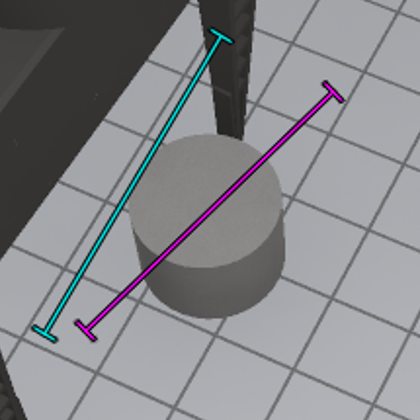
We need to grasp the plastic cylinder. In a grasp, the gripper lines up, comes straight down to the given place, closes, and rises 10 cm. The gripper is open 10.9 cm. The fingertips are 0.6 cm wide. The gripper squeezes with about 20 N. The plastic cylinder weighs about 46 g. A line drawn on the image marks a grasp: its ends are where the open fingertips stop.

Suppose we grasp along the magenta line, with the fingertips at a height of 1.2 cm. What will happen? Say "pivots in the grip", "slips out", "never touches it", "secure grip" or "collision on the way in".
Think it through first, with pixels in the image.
Open fingertips: (85, 330) and (333, 92)
Way in: clear.
The fingers overlap it by 2.1 cm from their tips.
Width at the pads: 4.3 cm
Once gripped, the pads press on it about 5° from head-on.
Weight: about 46 g
Center of mass: (208, 227), 0.6 cm horizontally from the middle of where it's gripped
The pads can hold that.
Answer: secure grip
